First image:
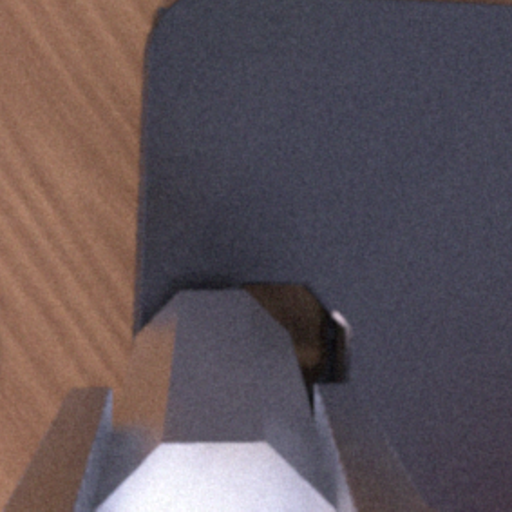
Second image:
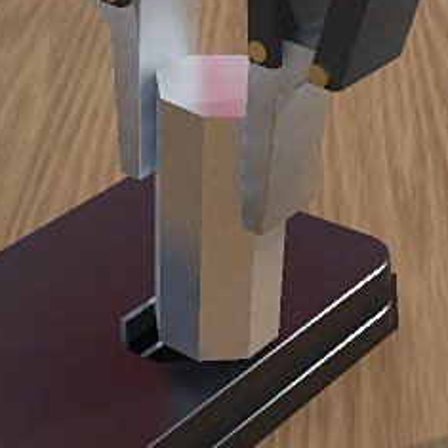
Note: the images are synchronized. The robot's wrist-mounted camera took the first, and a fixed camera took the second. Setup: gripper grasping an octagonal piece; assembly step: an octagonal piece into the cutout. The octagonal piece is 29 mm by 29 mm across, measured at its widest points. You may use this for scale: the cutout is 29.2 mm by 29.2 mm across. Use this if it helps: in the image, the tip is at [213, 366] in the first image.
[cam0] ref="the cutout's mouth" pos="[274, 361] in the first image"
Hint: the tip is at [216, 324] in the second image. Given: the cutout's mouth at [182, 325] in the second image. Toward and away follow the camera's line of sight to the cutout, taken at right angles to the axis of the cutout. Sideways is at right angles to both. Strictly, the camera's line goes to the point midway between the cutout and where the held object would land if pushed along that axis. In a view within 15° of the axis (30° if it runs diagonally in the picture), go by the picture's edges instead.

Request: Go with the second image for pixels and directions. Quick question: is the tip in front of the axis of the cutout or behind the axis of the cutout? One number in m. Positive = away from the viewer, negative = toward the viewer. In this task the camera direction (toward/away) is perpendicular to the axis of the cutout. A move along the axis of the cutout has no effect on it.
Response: -0.0098

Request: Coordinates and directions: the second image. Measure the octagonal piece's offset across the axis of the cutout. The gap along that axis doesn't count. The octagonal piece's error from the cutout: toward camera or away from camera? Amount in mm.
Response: Toward camera, 9.8 mm.

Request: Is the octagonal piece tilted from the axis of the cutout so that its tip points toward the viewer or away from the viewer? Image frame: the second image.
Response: Away

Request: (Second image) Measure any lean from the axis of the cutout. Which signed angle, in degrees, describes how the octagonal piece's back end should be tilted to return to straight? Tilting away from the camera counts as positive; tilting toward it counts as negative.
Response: +3°

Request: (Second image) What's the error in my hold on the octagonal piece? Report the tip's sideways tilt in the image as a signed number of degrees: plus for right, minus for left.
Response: -7°

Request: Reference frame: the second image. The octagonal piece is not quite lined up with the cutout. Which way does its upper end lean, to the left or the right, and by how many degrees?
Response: To the right, 7°
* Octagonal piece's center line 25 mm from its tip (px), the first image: [213, 420]
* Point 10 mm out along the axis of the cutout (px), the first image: [284, 376]
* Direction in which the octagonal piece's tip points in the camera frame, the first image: [-0.02, -0.03, 1.00]
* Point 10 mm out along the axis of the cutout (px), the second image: [178, 293]
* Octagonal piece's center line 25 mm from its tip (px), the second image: [219, 240]
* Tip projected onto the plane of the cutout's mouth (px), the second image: [219, 342]
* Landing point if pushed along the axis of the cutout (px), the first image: [209, 358]

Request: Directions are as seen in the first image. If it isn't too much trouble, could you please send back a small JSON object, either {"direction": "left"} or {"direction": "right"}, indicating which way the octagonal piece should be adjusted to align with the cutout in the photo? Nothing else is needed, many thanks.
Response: {"direction": "right"}

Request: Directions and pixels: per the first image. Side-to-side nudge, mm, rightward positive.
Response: 10.6 mm
